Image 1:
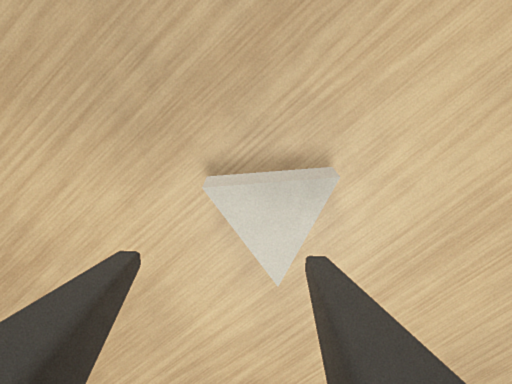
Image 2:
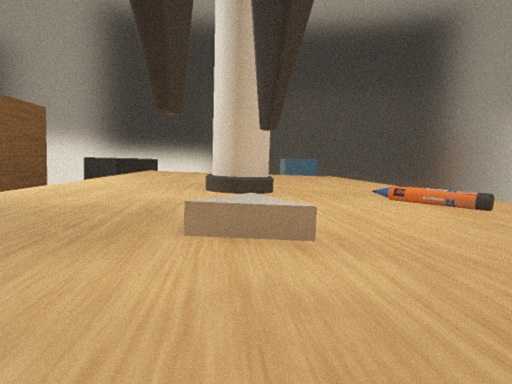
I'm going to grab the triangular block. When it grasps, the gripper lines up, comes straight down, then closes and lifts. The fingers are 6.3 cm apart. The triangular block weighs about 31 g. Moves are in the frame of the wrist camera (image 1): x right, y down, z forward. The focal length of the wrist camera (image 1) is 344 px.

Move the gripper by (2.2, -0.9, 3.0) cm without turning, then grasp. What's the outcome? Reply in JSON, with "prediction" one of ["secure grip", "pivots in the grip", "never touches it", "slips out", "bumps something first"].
{"prediction": "never touches it"}

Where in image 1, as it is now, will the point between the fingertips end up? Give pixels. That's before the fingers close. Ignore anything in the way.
(275, 228)

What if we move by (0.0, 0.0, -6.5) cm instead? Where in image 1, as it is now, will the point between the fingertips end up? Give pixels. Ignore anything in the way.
(191, 327)

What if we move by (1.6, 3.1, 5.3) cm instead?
(262, 298)

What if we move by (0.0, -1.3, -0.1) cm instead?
(223, 226)

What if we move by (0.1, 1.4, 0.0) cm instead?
(226, 298)

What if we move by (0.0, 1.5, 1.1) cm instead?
(225, 292)

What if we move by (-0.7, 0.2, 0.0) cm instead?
(203, 265)
